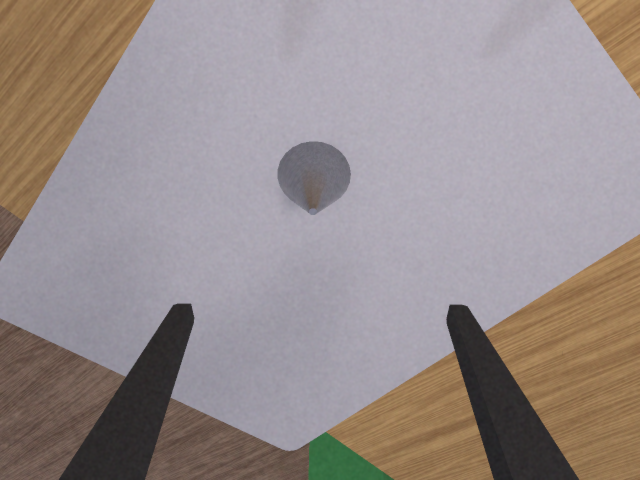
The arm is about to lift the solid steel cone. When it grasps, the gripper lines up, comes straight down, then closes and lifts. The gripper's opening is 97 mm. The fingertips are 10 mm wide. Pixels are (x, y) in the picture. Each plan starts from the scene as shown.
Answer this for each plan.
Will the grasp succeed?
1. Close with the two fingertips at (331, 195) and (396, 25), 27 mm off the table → No.
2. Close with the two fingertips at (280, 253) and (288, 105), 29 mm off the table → No.
